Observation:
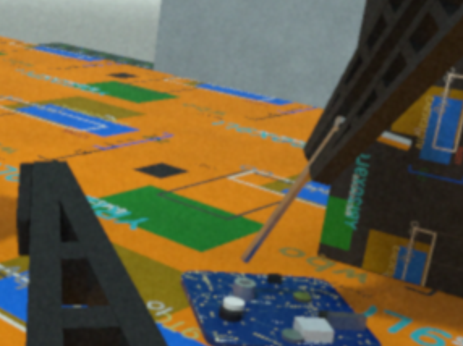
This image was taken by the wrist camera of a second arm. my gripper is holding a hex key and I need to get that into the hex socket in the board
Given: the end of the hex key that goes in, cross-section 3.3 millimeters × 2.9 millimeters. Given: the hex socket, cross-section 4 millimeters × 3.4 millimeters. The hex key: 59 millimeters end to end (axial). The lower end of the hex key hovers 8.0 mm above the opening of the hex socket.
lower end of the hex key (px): (244, 259)
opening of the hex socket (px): (245, 282)
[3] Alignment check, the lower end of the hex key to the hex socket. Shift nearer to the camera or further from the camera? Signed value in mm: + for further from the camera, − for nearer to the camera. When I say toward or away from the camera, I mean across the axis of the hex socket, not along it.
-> 0.9
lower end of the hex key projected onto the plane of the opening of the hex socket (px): (240, 282)
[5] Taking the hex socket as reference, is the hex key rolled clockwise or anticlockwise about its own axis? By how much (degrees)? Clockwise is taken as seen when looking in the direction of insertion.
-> Can't tell exactly from this view: somewhere between 51.0° clockwise and 19.0° anticlockwise. I'd look again from closer, or from another side.
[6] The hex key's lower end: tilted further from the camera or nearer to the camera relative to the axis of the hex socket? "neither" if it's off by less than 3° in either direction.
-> further
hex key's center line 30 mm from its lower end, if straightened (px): (259, 169)
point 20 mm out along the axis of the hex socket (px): (254, 224)
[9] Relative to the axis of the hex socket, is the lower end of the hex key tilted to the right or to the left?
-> left
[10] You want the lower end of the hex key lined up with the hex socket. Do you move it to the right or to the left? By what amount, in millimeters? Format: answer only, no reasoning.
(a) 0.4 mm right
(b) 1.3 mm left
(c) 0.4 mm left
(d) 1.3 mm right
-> d
